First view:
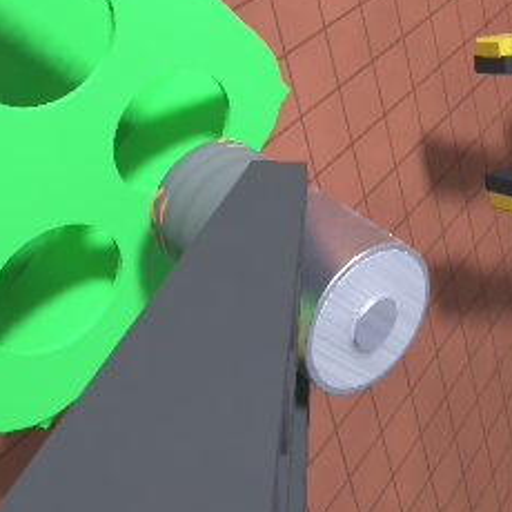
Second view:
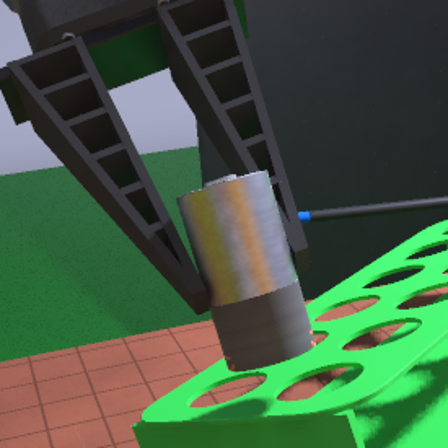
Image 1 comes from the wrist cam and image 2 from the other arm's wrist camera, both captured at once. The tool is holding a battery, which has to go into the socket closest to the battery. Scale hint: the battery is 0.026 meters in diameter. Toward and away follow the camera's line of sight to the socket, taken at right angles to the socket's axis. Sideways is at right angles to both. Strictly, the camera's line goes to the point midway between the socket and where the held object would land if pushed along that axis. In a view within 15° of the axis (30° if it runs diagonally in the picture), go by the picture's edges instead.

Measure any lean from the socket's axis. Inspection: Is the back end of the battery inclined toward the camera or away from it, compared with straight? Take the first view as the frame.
The back end is inclined 4° toward the camera.

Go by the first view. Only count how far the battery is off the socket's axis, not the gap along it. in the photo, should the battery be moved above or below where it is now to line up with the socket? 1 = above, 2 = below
1

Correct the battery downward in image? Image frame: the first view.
No

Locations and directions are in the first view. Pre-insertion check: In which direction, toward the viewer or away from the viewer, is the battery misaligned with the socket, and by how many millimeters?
Away from the viewer, 7.8 mm
